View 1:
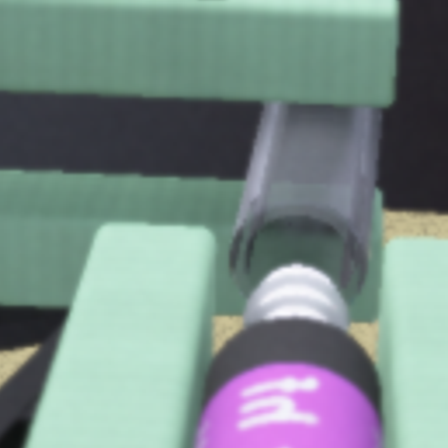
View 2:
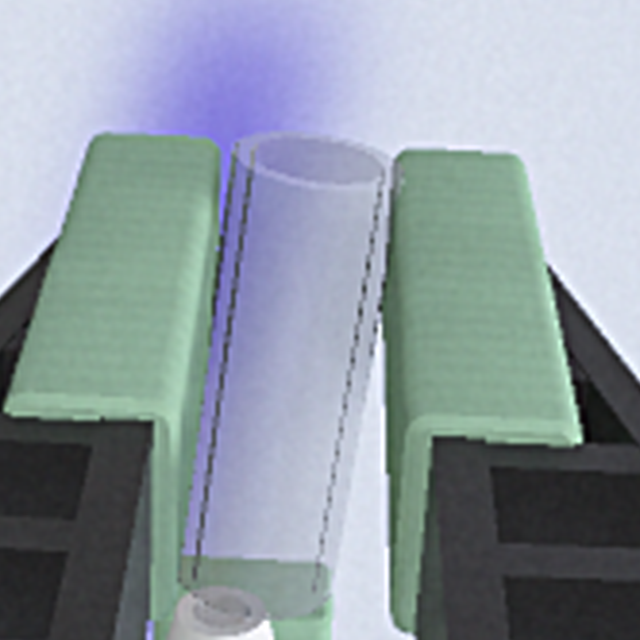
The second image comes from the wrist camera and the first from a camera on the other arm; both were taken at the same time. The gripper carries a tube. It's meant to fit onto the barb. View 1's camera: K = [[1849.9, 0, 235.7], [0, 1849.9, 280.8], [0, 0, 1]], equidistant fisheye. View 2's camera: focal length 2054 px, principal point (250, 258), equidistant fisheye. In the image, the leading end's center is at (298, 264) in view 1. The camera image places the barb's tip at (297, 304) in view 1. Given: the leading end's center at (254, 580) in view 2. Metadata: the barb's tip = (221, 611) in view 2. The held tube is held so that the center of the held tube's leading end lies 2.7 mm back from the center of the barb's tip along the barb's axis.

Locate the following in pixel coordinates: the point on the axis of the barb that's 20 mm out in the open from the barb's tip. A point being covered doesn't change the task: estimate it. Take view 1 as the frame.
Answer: (301, 212)
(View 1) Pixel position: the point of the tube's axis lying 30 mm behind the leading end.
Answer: (322, 115)
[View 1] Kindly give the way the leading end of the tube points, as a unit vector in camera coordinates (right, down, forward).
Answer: [-0.10, 0.46, -0.88]
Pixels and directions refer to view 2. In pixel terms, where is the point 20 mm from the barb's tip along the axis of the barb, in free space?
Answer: (230, 353)
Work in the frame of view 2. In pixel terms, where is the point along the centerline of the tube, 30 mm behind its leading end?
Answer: (317, 167)
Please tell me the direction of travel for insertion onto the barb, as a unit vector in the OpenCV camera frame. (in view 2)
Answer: [-0.04, 0.91, 0.41]
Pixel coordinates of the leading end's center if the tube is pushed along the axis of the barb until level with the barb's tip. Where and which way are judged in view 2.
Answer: (252, 613)
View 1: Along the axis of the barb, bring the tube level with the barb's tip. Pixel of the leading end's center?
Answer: (297, 277)
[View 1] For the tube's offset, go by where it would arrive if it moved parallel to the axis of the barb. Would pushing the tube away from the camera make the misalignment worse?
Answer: No
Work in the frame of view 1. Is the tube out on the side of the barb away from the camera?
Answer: No
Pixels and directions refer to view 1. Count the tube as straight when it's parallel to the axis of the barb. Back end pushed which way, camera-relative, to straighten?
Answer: Away from the camera.
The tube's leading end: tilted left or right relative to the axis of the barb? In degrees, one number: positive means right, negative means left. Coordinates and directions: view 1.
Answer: -3
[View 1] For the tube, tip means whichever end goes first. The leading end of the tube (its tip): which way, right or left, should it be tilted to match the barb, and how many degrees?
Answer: Right, 3°
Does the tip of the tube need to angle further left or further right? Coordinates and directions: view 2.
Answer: Further right
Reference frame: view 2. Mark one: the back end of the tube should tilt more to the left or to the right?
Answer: left
